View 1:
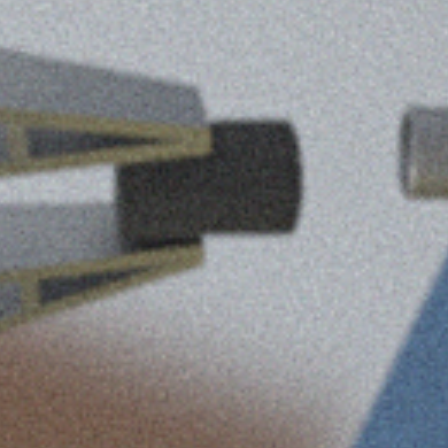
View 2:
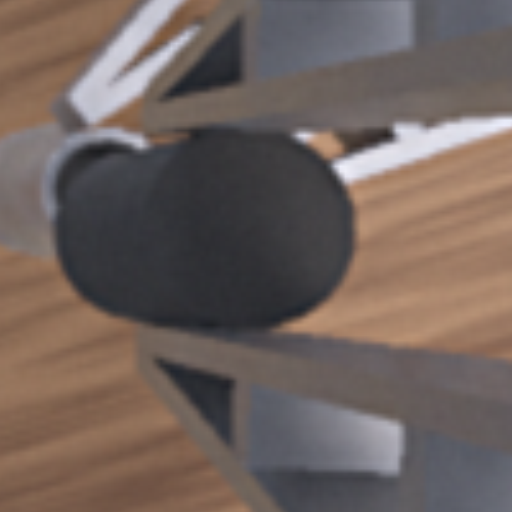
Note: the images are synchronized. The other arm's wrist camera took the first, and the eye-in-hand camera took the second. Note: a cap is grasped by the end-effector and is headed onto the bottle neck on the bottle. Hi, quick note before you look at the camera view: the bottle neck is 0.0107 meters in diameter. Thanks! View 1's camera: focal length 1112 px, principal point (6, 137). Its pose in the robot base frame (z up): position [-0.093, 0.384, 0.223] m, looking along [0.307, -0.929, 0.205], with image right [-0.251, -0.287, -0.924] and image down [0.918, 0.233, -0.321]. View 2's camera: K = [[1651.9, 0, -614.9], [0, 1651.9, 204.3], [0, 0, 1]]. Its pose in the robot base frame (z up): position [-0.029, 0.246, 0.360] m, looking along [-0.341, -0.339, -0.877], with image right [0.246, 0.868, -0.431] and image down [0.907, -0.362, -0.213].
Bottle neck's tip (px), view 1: (405, 152)
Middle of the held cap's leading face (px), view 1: (289, 176)
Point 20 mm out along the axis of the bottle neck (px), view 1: (228, 146)
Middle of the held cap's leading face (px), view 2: (142, 235)
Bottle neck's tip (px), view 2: (108, 189)
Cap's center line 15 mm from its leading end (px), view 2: (217, 230)
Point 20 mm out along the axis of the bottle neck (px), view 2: (154, 187)
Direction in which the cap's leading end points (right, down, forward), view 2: [0.10, 0.05, 0.99]
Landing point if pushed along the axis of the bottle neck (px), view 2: (113, 232)
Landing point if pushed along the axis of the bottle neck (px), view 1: (401, 180)
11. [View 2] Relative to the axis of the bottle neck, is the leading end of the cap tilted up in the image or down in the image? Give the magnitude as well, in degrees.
Down, 3°
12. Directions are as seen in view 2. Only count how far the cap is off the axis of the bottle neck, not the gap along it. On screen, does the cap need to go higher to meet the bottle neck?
Yes
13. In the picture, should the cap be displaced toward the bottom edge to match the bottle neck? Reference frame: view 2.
No
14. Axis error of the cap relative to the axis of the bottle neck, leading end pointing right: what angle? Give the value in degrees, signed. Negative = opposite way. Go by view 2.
-9
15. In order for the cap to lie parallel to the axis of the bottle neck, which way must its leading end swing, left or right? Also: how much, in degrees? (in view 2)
Right, 9°
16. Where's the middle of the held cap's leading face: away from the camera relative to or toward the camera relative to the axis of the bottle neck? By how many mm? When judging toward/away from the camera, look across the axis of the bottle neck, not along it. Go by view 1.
Away, 1.9 mm
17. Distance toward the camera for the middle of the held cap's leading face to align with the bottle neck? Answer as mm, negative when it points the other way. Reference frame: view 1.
1.9
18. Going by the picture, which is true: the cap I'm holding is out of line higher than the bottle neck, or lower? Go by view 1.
lower
